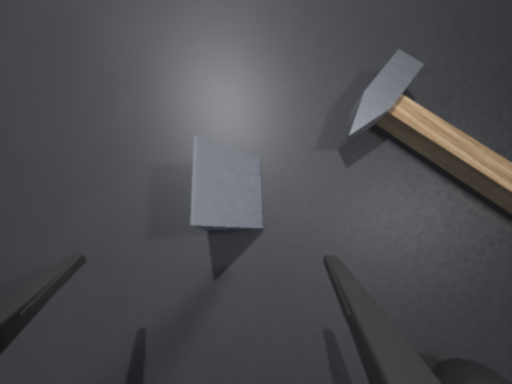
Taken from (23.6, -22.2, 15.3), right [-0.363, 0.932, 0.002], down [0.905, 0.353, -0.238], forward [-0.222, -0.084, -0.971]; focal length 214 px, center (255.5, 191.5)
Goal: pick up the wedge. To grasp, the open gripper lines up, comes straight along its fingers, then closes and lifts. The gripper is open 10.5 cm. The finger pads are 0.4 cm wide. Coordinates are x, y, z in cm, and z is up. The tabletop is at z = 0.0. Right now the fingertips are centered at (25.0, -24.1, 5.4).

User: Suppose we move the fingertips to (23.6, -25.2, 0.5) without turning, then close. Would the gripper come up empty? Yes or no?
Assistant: Yes

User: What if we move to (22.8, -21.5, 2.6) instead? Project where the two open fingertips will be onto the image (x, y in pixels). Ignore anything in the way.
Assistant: (181, 235) and (362, 235)

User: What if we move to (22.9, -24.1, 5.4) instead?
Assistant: (109, 214) and (336, 215)
